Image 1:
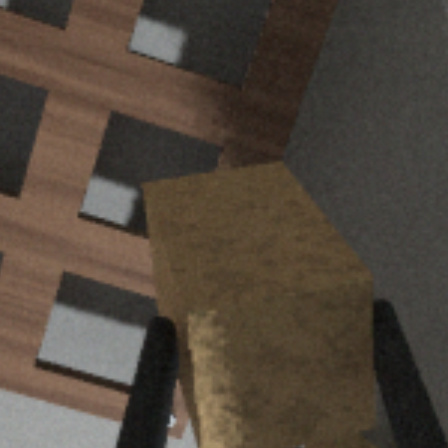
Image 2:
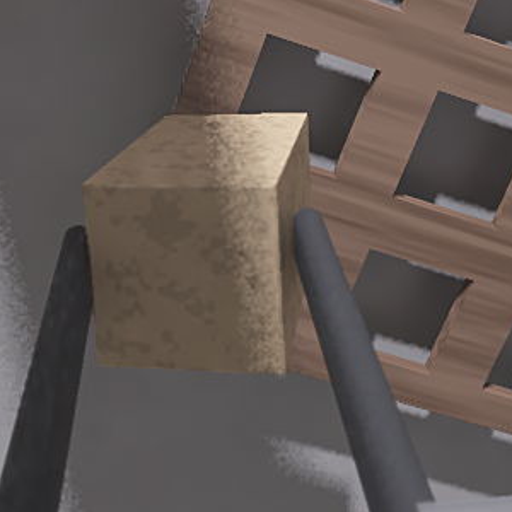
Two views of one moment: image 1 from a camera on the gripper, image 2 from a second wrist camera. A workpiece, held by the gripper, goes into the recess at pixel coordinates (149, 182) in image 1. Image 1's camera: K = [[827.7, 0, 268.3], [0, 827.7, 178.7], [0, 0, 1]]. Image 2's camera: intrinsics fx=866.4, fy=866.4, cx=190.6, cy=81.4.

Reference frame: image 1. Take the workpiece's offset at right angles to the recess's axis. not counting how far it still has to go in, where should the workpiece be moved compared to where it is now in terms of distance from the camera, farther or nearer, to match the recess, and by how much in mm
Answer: farther, 6 mm
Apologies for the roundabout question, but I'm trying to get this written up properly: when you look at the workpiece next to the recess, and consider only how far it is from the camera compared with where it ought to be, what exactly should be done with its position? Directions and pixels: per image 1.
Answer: Move it farther from the camera
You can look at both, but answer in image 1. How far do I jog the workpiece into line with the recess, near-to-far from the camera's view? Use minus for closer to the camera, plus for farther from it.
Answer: +6 mm
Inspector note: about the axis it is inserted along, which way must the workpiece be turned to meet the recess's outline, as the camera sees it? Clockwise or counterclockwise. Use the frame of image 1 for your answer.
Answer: clockwise
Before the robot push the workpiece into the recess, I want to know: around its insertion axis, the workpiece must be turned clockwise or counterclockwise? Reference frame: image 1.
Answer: Clockwise
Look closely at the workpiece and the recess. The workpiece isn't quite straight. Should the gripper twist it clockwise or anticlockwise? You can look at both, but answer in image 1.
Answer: clockwise
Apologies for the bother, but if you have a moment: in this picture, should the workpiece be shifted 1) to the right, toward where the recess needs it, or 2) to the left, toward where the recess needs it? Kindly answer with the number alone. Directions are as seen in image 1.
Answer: 2
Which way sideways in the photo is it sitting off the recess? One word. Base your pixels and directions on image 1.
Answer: right
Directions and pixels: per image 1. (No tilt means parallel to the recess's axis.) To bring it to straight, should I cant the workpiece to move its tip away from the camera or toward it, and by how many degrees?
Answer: Tip away from the camera, 2.0°
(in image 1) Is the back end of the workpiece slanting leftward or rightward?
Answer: It slants rightward.
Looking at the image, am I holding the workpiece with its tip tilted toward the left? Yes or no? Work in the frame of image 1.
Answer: Yes
